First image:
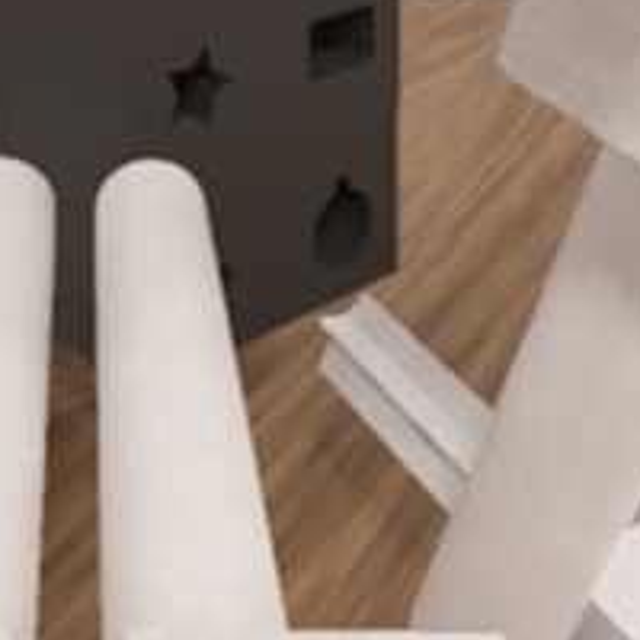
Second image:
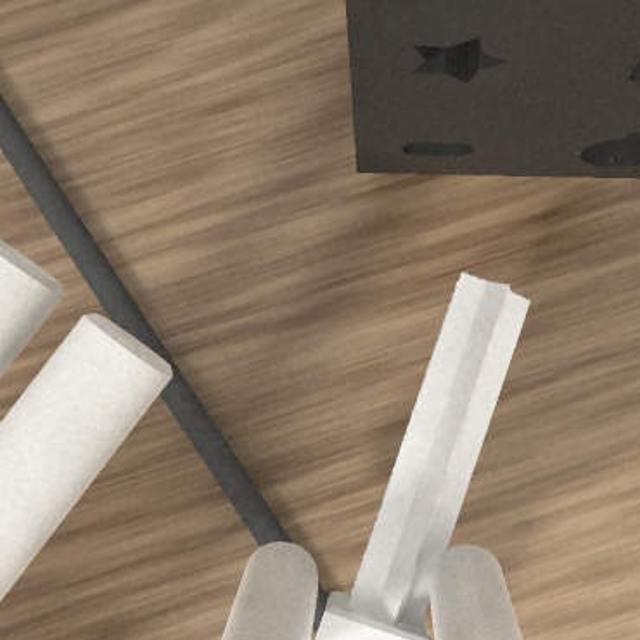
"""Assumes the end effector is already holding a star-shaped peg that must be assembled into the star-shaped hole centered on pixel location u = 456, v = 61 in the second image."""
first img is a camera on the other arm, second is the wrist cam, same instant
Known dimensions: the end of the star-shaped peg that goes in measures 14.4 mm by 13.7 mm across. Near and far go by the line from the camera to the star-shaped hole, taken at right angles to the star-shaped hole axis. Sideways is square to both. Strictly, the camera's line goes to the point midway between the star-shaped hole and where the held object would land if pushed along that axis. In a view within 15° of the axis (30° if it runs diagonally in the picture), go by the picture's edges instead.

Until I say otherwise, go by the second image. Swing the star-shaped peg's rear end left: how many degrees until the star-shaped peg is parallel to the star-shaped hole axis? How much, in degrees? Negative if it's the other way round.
-18

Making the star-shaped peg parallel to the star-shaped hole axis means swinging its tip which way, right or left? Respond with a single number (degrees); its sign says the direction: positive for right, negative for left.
-18

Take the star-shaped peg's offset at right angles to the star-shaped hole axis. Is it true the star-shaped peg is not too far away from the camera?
No

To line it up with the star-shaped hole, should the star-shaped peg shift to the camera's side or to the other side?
the camera's side

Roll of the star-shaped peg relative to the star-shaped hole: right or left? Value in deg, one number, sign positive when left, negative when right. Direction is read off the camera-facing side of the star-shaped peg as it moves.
0
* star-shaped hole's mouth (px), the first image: (197, 89)
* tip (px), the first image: (351, 334)
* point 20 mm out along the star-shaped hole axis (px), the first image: (283, 123)
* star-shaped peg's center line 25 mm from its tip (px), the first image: (436, 420)
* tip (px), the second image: (491, 286)
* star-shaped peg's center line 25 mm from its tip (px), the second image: (447, 416)
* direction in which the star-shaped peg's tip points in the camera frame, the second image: [0.32, -0.95, 0.04]
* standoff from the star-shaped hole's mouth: 24.5 mm
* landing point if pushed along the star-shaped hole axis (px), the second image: (493, 153)
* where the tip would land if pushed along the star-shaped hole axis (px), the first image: (248, 278)

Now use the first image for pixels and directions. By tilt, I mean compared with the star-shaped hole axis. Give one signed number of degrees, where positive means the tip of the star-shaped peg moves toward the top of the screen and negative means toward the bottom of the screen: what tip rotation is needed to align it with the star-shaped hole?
-11

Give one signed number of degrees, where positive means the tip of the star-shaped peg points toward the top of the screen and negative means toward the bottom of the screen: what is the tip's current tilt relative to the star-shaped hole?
11
